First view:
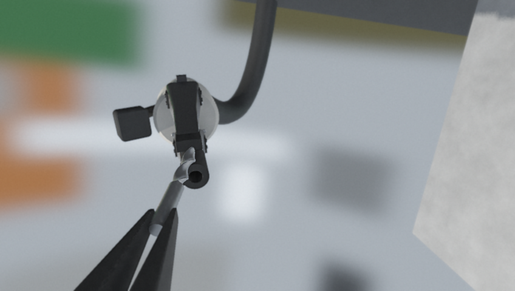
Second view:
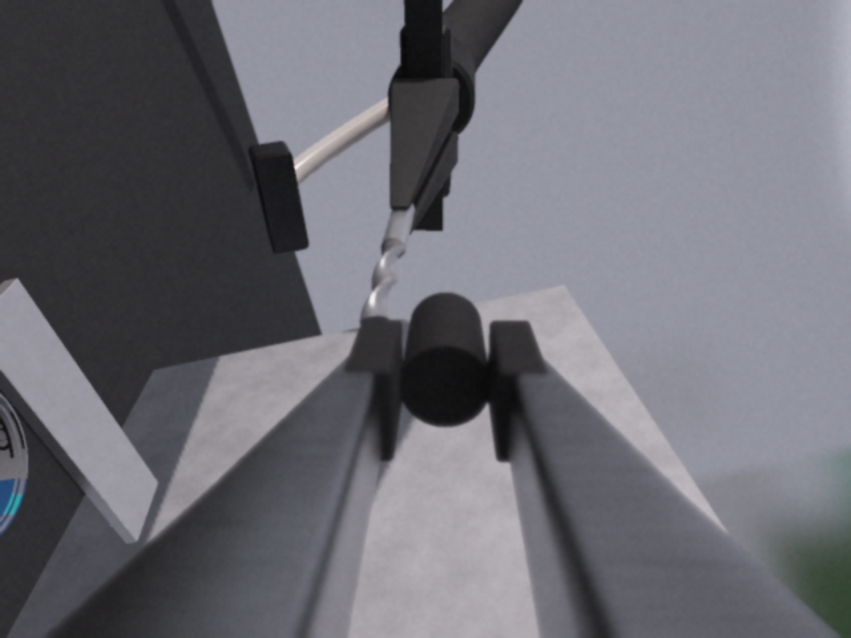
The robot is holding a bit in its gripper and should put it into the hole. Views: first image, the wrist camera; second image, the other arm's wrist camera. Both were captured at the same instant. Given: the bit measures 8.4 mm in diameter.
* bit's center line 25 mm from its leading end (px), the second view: [386, 275]
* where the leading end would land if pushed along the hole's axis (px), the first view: [191, 151]
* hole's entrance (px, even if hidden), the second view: [445, 326]
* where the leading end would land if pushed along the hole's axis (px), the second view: [373, 325]
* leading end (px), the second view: [374, 321]
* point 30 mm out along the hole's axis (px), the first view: [198, 199]
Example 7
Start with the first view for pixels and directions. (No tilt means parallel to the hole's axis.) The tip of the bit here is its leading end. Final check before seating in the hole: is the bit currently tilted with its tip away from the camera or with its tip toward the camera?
It is tilted with its tip 3° toward the camera.
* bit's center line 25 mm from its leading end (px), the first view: [183, 171]
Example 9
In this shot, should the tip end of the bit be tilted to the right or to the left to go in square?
It should be tilted to the left.
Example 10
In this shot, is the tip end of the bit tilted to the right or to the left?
It's tilted to the right.
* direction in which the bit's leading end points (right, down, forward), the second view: [-0.06, 0.56, -0.83]
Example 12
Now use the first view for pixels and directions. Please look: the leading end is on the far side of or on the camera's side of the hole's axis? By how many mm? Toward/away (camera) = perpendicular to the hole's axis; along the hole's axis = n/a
19 mm to the camera's side
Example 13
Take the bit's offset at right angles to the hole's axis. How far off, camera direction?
19 mm too close to the camera.
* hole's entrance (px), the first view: [195, 176]
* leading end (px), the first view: [191, 152]
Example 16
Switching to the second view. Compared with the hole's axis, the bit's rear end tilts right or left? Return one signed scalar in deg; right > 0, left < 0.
0
